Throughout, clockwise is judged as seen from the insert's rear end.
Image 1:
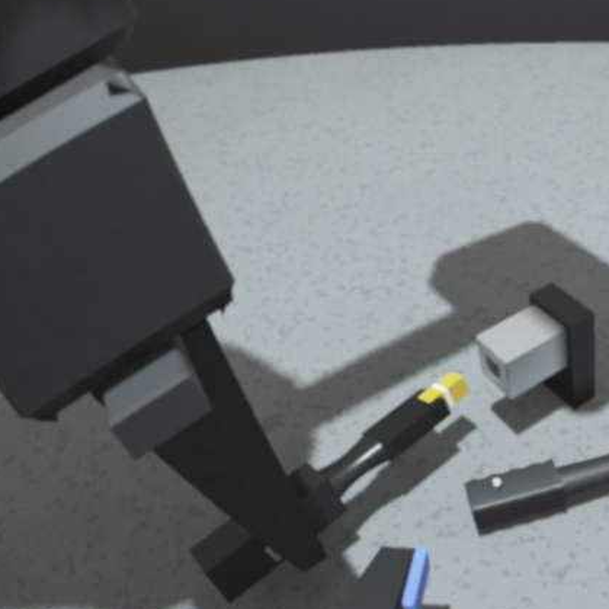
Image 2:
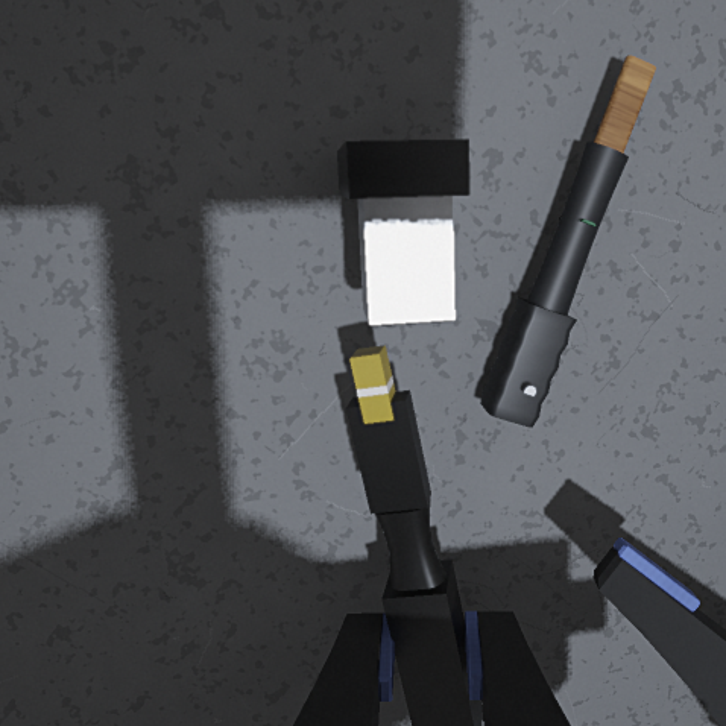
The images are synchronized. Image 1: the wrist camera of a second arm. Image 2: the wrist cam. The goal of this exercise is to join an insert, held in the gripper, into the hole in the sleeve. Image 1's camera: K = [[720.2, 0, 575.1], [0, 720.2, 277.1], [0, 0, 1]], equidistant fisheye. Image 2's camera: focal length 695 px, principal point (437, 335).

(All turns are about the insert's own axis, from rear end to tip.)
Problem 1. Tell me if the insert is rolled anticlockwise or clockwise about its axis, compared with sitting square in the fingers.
Anticlockwise
